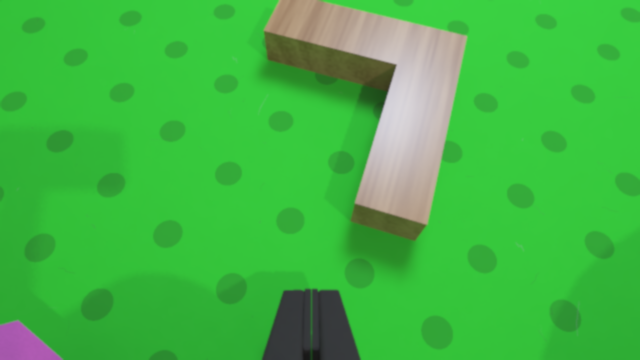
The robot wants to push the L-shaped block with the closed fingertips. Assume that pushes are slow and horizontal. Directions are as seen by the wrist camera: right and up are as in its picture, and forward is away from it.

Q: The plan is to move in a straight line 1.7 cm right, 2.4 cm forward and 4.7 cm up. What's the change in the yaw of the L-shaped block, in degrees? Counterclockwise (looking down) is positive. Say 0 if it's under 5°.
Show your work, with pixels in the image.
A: The push goes from (311, 307) to (355, 166).
In the image, it goes mostly up.
The center of mass is at (380, 89). Projected to the push's height, it's at (382, 81).
The push's line passes through the center of mass.
Pushing up, through the center of mass, slides it with almost no turn.
Answer: 0

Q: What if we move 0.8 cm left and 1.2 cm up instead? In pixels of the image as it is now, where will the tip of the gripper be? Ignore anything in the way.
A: (287, 270)
